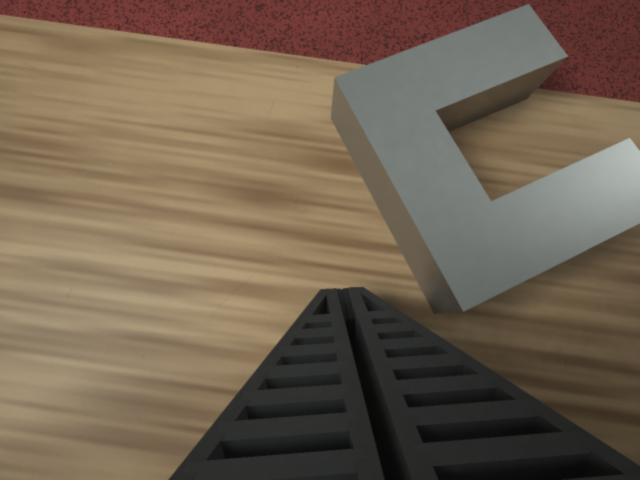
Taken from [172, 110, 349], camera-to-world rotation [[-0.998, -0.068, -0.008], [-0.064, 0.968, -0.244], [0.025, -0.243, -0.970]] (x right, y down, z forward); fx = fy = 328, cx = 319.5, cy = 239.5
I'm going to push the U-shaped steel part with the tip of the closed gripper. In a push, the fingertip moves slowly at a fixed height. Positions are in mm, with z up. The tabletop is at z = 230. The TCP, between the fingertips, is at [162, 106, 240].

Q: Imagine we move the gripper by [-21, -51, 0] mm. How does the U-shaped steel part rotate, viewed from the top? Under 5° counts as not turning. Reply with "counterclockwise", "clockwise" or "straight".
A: clockwise
